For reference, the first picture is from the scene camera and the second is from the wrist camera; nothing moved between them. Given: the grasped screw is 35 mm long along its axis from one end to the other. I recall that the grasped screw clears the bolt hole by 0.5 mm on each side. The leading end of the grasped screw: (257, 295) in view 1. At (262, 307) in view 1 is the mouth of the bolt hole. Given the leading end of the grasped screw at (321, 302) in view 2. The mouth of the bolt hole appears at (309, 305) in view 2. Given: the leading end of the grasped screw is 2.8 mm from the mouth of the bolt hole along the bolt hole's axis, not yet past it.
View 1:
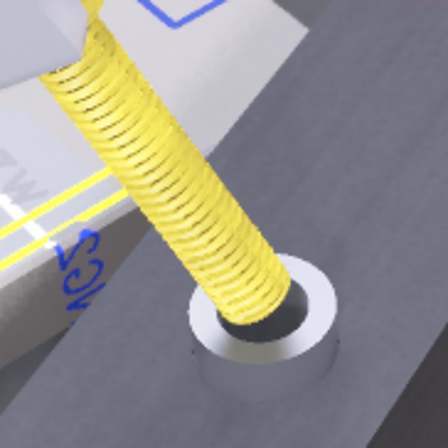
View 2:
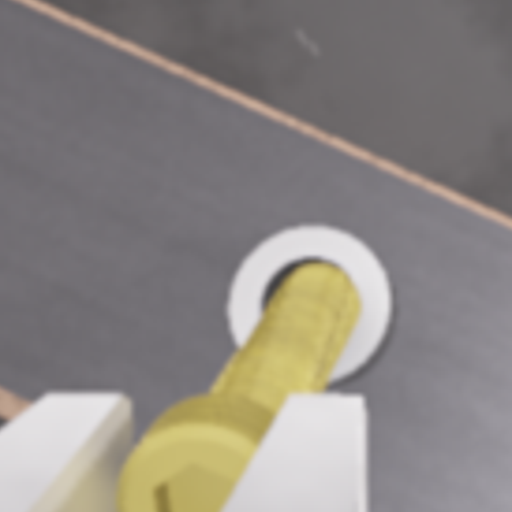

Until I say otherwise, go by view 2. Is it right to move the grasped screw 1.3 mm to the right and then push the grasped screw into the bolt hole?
Not yet. That move goes the wrong way. Tilt the grasped screw's tail end 25.5° toward the top of the picture, pivoting on its leading end. Shift the grasped screw 1.3 mm to the left. Then push it straight in.
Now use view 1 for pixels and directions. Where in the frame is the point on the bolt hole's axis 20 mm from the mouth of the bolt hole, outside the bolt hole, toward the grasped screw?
(247, 117)
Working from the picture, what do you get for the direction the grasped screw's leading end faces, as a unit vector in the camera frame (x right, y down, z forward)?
[0.41, 0.73, 0.55]
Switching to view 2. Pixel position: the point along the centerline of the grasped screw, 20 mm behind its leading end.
(259, 406)
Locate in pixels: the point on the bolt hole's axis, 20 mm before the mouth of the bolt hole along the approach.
(255, 265)
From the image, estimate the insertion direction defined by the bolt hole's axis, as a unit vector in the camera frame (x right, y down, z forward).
[-0.01, 0.23, 0.97]
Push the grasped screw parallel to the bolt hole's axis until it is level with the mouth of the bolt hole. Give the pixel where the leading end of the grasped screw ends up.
(327, 307)
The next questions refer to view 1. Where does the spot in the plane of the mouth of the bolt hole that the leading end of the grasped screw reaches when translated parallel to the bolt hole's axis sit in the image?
(259, 320)
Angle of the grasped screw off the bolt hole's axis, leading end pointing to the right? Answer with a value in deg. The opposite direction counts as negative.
25.0
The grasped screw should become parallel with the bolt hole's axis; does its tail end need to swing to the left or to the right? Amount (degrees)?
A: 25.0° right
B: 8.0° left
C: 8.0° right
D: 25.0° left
A
